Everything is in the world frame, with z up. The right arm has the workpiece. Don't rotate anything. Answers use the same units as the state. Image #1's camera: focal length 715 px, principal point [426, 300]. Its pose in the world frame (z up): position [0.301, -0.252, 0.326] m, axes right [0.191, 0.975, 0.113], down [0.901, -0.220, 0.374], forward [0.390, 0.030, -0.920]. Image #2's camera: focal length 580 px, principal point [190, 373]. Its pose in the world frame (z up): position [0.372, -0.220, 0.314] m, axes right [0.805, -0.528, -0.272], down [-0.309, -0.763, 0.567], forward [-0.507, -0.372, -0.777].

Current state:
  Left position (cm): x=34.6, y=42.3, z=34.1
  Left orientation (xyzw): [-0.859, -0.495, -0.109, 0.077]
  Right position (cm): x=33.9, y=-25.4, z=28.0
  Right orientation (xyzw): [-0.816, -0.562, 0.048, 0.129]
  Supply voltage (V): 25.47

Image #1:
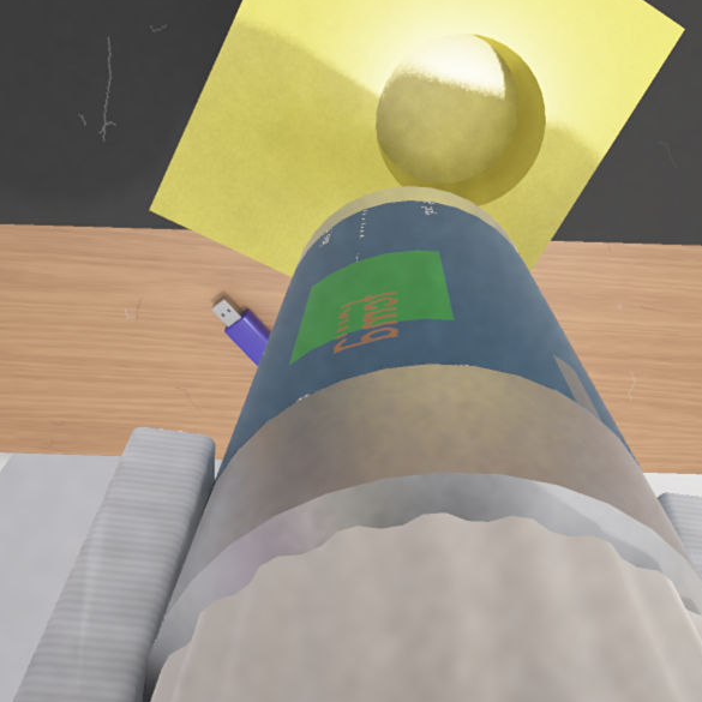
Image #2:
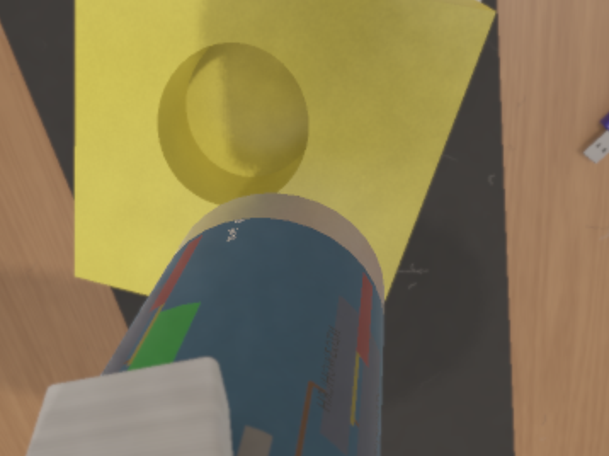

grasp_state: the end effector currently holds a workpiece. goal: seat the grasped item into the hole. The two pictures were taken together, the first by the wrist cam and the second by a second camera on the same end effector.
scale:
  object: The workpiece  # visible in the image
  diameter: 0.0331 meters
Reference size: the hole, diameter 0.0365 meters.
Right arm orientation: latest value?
[-0.816, -0.562, 0.048, 0.129]
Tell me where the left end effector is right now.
x=34.6, y=42.3, z=34.1
